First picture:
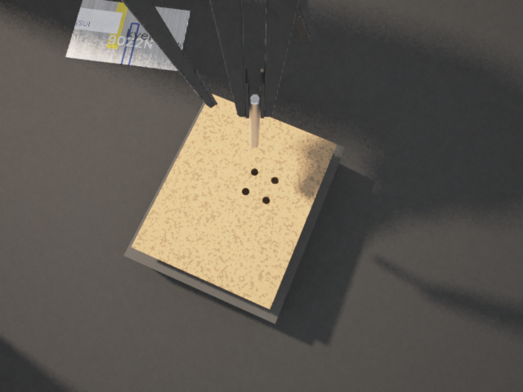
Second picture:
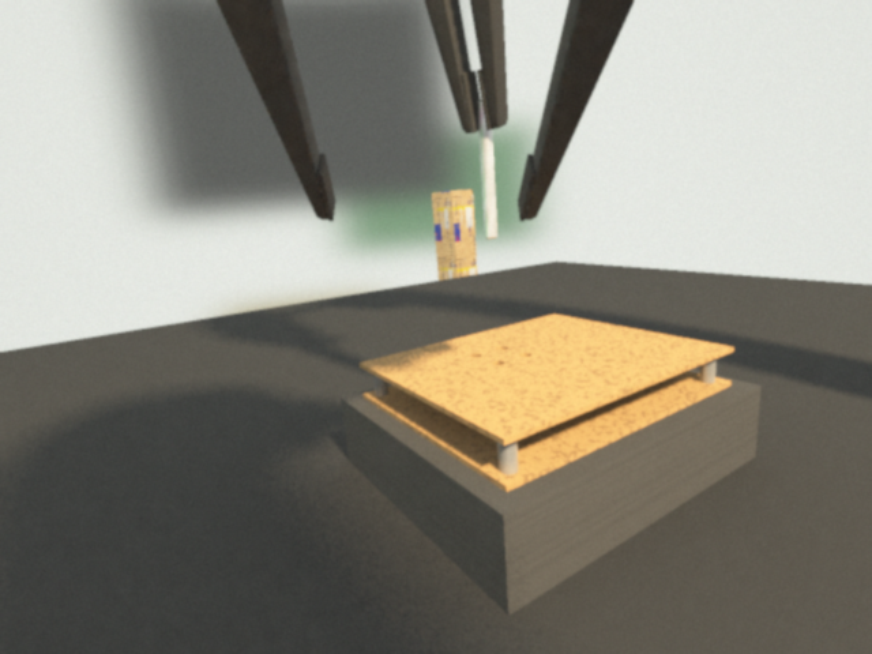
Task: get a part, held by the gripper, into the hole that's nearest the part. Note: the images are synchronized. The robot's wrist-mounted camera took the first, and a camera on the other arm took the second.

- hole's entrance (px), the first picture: (254, 172)
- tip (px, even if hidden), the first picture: (254, 143)
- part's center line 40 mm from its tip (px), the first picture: (254, 102)
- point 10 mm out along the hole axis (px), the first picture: (254, 166)
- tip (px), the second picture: (491, 238)
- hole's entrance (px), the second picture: (497, 363)
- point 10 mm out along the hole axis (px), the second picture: (496, 335)
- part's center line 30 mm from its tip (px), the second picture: (486, 142)
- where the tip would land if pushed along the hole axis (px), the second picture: (497, 363)
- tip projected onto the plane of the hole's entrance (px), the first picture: (254, 172)
